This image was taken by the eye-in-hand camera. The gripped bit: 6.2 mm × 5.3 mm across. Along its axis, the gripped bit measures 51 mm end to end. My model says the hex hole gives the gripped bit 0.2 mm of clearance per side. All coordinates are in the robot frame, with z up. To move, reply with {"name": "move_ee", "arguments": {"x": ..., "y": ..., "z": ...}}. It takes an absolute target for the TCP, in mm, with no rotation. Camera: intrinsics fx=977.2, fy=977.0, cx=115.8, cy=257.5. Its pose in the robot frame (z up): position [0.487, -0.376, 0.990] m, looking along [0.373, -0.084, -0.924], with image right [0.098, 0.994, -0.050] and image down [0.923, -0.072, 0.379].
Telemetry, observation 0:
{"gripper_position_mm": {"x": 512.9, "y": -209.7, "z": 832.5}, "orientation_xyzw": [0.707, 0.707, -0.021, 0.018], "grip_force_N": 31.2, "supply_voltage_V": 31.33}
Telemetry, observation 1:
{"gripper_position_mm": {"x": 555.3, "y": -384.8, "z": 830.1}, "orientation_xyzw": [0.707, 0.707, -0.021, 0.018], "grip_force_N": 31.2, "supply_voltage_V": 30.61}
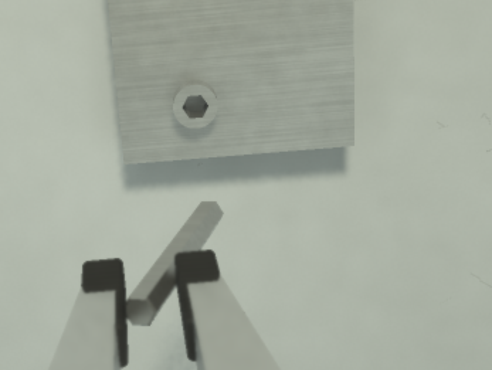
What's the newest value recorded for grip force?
31.2 N

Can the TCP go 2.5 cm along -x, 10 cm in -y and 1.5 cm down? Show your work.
Now at {"x": 555.3, "y": -384.8, "z": 830.1}
Move by {"x": -25.0, "y": -100.0, "z": -15.0}
x: 555.3 - 25.0 = 530.3
y: -384.8 - 100.0 = -484.8
z: 830.1 - 15.0 = 815.1
Answer: {"name": "move_ee", "arguments": {"x": 530.3, "y": -484.8, "z": 815.1}}

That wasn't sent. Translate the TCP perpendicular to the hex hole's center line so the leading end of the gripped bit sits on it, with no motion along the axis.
{"name": "move_ee", "arguments": {"x": 543.0, "y": -386.0, "z": 830.1}}

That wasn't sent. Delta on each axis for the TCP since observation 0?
{"x": 42.4, "y": -175.1, "z": -2.4}
